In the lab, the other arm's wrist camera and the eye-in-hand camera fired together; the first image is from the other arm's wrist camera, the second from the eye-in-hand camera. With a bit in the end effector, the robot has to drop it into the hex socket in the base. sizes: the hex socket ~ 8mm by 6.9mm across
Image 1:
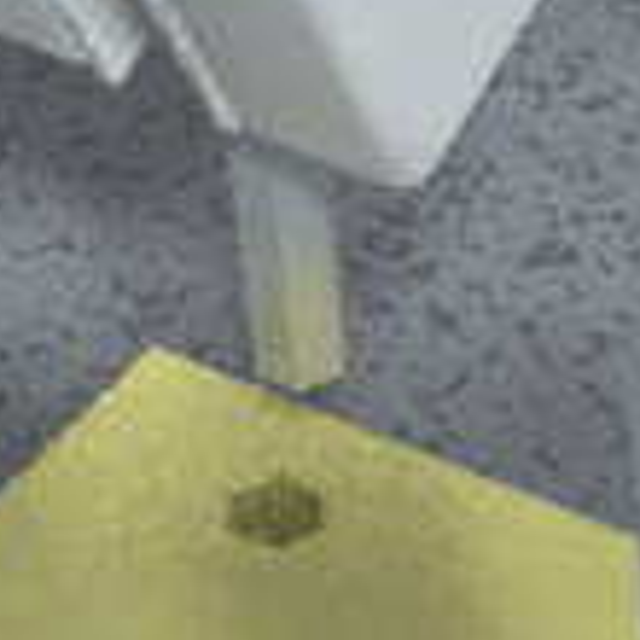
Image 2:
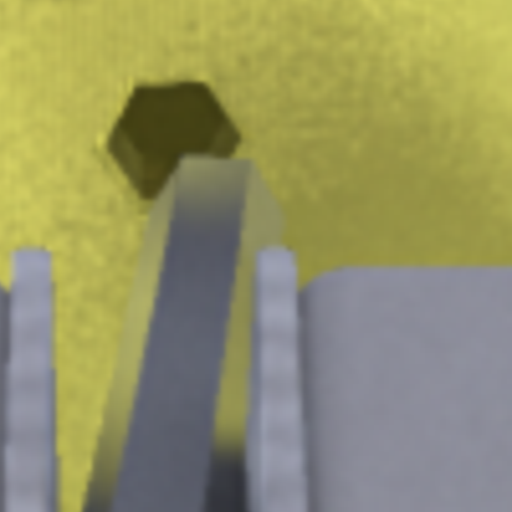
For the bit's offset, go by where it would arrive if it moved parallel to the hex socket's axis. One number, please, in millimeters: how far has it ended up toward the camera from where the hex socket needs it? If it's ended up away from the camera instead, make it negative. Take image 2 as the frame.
+0.9 mm
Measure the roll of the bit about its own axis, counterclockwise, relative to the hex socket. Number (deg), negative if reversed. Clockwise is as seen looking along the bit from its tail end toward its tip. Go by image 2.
-3
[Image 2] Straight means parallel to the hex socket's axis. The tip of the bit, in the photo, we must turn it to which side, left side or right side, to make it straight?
left
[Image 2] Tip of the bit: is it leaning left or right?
Right.
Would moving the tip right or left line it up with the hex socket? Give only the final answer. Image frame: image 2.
Left
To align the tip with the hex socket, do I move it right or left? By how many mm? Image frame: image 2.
Left, 2.1 mm
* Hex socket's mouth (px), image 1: [275, 506]
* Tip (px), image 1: [303, 365]
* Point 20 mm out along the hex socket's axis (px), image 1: [269, 294]
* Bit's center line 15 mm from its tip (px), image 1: [282, 190]
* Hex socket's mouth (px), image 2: [173, 145]
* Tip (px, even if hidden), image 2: [217, 210]
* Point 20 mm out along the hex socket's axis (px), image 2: [181, 271]
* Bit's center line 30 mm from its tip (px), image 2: [177, 453]
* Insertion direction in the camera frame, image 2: [0.00, -0.42, 0.91]
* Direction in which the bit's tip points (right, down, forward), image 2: [0.09, -0.43, 0.90]
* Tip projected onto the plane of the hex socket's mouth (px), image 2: [209, 127]
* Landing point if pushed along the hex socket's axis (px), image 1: [305, 508]
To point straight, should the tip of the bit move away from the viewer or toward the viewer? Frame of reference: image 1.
away
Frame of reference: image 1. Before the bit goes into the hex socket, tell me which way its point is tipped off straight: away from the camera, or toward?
Toward
